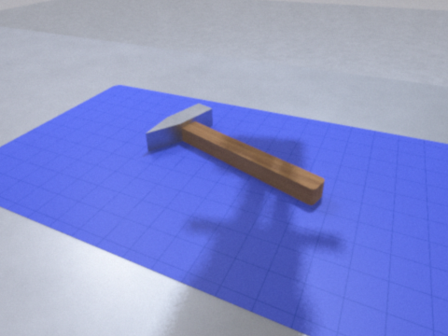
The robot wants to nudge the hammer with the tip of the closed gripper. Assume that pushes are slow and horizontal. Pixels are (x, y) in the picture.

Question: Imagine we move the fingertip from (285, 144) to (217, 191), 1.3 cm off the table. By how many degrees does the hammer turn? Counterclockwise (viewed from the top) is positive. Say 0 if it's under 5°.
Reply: -39
